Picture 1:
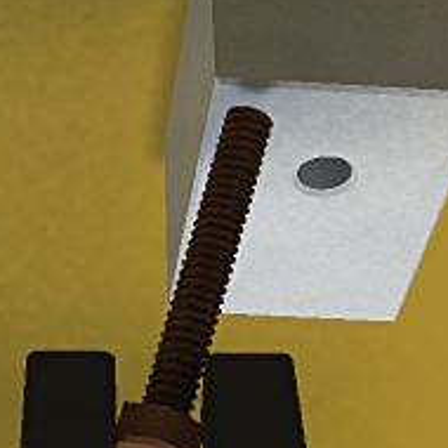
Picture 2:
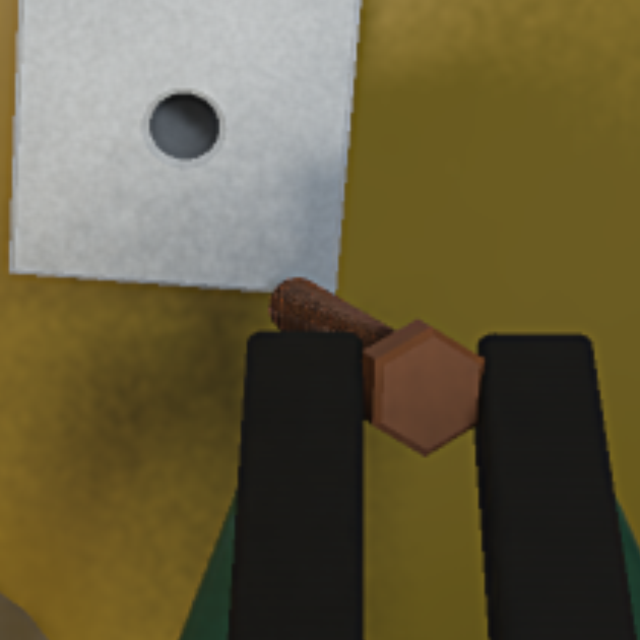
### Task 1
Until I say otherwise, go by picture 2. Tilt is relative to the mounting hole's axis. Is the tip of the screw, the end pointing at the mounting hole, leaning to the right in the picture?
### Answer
No
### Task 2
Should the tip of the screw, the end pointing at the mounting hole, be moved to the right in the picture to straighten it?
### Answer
Yes
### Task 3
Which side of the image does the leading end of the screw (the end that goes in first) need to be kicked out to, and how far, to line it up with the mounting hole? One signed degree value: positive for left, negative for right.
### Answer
-14°
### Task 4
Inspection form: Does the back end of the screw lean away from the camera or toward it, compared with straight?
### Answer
The back end leans 15° toward the camera.
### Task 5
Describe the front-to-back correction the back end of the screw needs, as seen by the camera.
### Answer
Leaning away from the camera
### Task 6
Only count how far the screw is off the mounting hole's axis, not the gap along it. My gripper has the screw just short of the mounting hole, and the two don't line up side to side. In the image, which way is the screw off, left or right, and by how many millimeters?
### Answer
Right, 14 mm
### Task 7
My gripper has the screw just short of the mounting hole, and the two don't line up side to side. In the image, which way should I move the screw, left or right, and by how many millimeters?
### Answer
Left, 14 mm
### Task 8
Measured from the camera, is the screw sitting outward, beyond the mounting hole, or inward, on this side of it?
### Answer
Outward
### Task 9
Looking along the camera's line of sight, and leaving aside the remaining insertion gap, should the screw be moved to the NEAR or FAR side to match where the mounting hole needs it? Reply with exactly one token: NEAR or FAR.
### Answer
NEAR
